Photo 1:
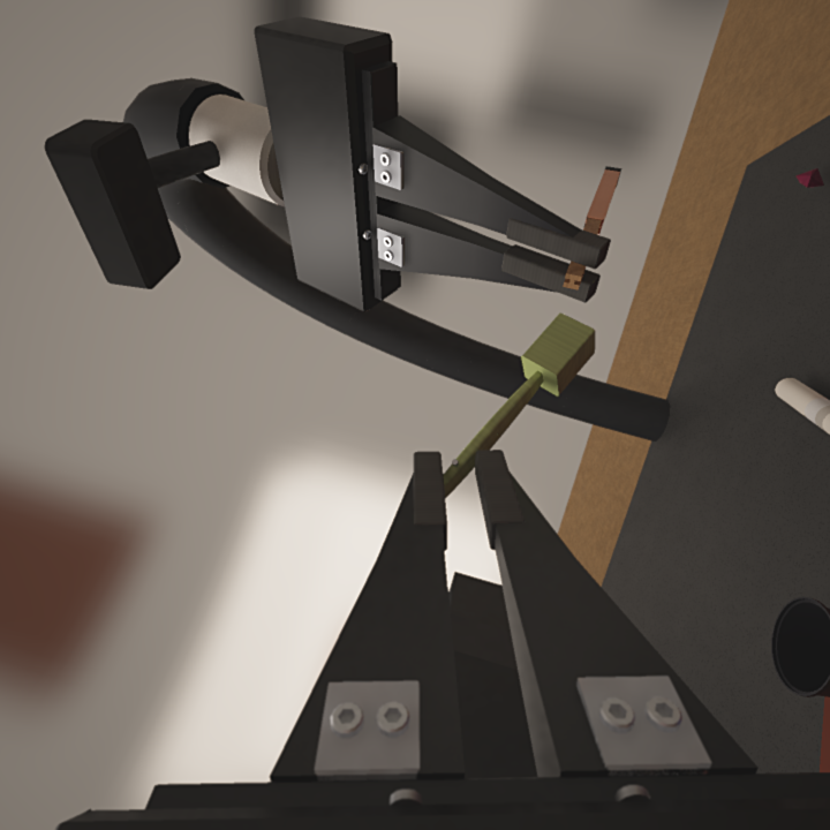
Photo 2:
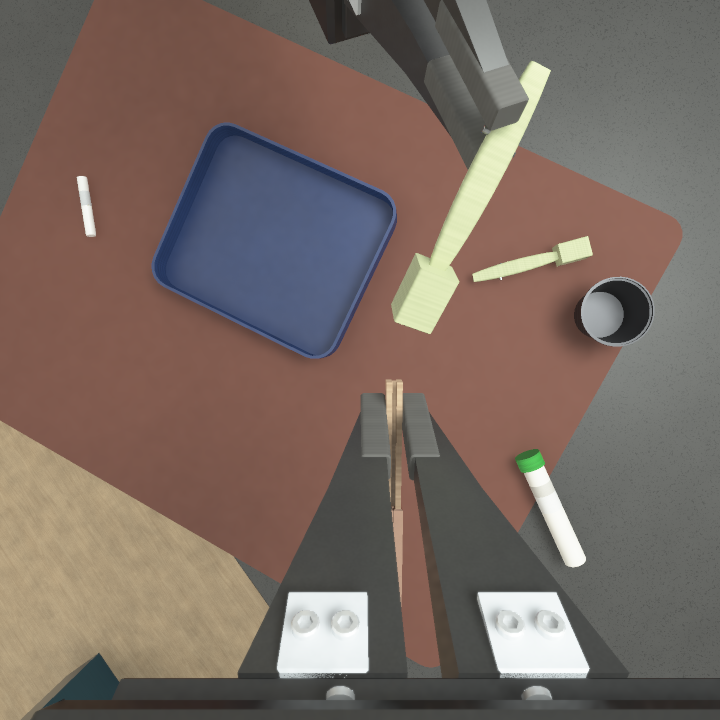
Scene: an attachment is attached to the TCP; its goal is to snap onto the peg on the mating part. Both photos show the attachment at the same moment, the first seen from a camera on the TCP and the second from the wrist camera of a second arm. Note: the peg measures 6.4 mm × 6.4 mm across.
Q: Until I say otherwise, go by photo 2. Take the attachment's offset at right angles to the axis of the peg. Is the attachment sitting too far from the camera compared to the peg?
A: Yes
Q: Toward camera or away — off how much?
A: 8.8 mm away from the camera.
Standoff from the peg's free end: 24.0 mm
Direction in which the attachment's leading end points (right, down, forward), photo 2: [-0.37, 0.78, 0.50]
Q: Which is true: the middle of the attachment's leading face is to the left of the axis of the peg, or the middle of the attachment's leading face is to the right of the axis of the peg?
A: Right
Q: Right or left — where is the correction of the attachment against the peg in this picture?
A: Left
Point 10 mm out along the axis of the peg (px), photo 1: [567, 294]
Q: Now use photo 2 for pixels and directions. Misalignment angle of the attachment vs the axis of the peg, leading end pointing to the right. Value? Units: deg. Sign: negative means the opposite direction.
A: -24
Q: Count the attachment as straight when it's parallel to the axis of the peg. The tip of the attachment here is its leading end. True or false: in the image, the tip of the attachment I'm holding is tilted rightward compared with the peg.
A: False
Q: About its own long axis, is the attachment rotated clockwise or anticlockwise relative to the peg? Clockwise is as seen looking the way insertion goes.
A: Anticlockwise
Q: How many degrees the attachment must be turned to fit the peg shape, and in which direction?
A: 6° clockwise
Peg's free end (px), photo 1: [572, 281]
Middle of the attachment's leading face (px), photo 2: [410, 319]
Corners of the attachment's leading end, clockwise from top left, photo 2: [390, 303], [425, 316], [431, 335], [393, 322]
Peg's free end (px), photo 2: [394, 380]
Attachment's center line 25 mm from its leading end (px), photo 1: [538, 378]
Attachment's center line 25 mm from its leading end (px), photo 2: [438, 264]
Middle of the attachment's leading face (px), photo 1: [577, 332]
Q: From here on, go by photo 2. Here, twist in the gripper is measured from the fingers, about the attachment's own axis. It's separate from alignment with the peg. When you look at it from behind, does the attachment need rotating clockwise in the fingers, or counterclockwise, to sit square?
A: clockwise
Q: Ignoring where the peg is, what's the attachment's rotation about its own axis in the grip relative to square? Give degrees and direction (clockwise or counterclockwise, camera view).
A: 20° counterclockwise
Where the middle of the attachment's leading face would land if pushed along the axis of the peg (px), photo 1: [588, 300]
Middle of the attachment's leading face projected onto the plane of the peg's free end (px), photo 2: [409, 376]
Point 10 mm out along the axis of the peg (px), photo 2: [394, 356]
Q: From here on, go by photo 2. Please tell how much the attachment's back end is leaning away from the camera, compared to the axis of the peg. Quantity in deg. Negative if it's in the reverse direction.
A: -21
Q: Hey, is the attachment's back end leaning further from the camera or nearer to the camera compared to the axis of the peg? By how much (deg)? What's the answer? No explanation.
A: 21 deg nearer
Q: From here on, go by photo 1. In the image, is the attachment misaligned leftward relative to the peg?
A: No
